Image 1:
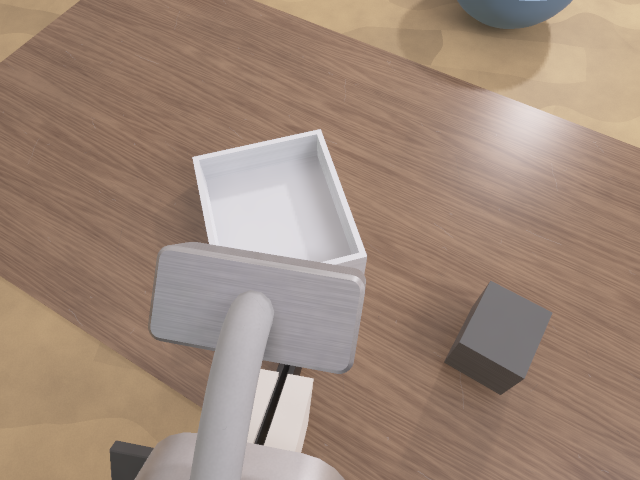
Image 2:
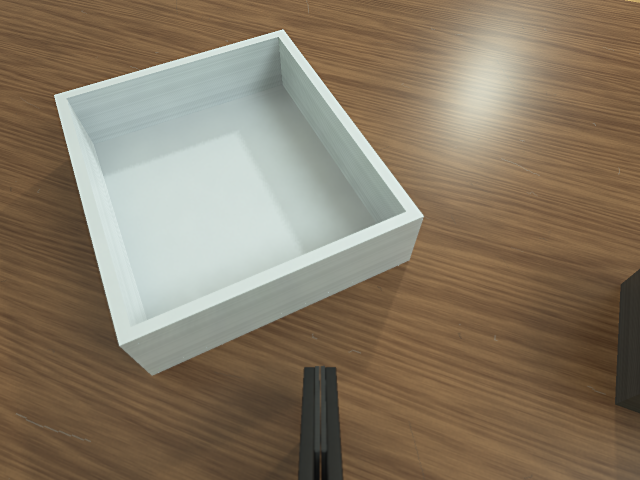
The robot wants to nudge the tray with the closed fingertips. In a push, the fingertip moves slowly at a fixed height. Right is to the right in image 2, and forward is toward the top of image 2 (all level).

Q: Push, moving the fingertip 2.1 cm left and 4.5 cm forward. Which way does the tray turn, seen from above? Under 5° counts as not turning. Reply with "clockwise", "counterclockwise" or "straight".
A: straight
